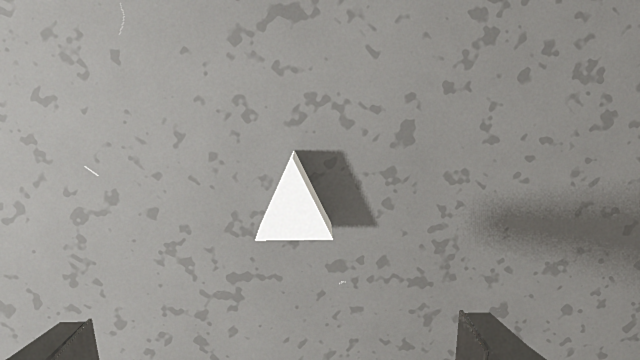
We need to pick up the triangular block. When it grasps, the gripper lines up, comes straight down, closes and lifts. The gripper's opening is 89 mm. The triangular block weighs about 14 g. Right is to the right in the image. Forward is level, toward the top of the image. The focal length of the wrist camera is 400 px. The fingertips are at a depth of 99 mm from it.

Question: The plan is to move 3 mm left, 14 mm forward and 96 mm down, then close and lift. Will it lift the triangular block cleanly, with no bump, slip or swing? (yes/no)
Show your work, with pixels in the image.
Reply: Open fingertips: (193, 186) and (383, 182)
Their height above the table: 16 mm
Way in: clear.
The fingers overlap it by 5 mm from their tips.
Width at the pads: 19 mm
Once gripped, the pads press on it about 25° from head-on.
Weight: about 14 g
Center of mass: (294, 206), 12 mm horizontally from the middle of where it's gripped
The pads can hold that.
Answer: yes

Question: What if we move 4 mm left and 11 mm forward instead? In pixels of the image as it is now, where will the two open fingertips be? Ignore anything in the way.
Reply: (74, 306) and (444, 297)

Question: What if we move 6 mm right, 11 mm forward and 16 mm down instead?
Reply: (141, 273) and (460, 266)

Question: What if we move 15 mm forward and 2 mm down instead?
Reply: (93, 286) and (459, 278)

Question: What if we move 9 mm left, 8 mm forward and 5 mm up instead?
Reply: (42, 329) and (429, 320)
